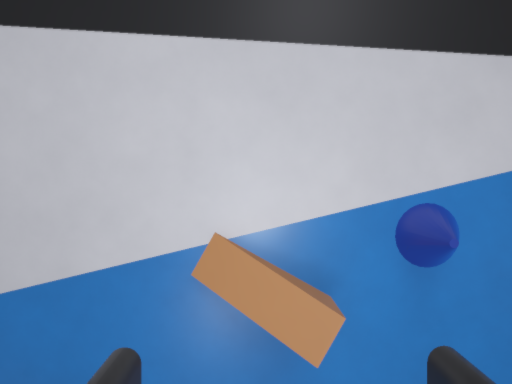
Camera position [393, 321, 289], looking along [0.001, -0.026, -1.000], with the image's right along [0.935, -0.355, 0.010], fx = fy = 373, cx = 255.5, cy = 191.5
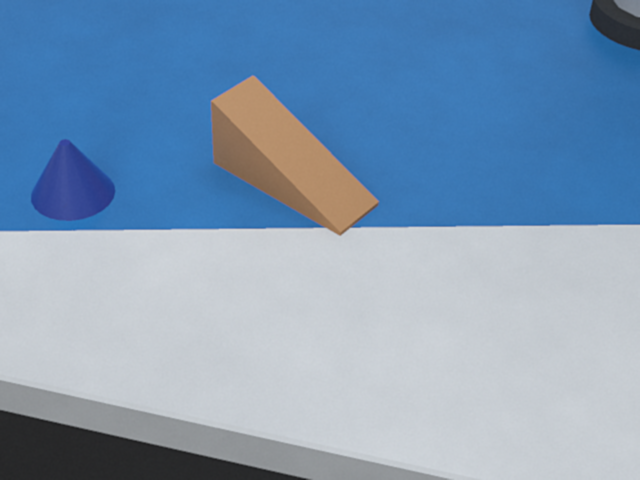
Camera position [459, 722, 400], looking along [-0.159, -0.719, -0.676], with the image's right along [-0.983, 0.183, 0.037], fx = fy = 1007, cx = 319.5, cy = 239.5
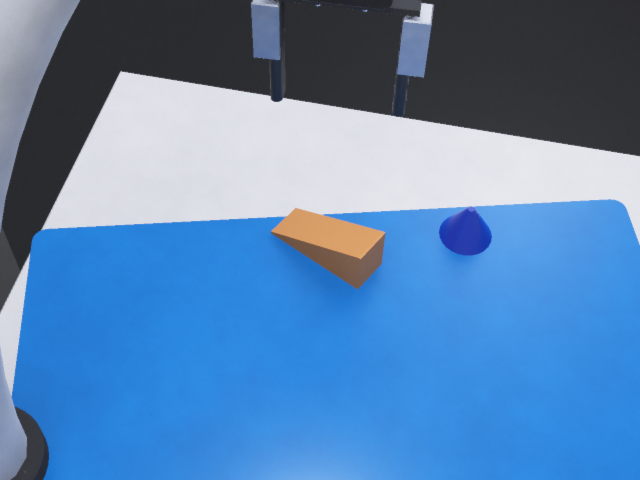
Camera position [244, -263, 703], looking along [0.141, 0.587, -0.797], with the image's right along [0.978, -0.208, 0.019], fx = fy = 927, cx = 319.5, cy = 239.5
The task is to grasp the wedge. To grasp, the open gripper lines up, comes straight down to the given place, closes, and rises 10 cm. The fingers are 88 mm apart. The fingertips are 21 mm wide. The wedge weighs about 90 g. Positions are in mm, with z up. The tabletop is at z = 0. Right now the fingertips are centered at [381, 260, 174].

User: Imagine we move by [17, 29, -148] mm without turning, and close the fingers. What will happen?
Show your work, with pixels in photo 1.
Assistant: Open fingertips: [211, 222] and [336, 222]
Their height above the table: 26 mm
Way in: clear.
Between the pads: nothing. They close 23 mm short of it.
Answer: The fingers miss it, and close on air.
